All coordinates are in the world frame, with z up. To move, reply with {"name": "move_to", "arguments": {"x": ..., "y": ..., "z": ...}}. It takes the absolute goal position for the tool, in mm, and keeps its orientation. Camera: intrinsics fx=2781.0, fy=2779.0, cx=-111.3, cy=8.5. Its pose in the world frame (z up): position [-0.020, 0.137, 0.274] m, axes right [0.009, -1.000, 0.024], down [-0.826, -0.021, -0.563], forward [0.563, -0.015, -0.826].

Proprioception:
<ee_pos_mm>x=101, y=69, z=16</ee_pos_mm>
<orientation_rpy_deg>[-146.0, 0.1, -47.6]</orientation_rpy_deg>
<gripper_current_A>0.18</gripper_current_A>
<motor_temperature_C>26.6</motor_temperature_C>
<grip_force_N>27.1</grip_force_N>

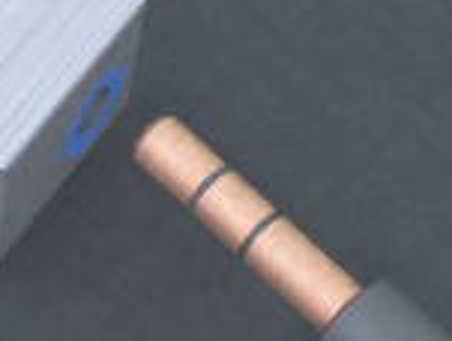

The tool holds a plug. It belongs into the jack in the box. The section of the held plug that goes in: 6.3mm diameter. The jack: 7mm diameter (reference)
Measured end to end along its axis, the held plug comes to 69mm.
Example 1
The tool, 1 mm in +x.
{"name": "move_to", "arguments": {"x": 102, "y": 69, "z": 16}}
